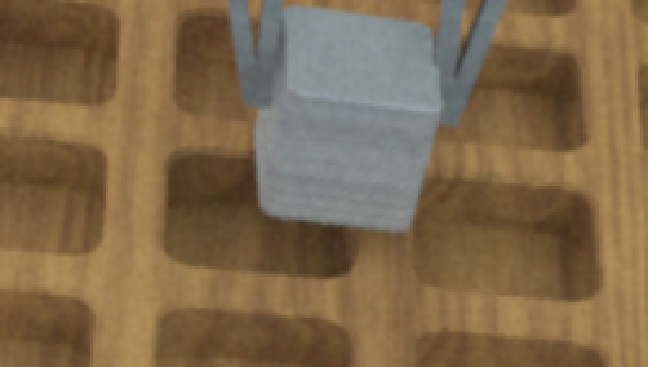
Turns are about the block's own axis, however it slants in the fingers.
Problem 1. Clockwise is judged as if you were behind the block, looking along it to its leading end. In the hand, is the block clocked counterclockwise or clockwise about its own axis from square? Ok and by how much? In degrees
3.7 deg counterclockwise

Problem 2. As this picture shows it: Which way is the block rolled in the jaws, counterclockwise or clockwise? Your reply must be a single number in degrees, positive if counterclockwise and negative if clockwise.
3.7

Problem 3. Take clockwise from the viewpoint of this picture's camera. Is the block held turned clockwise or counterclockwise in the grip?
counterclockwise
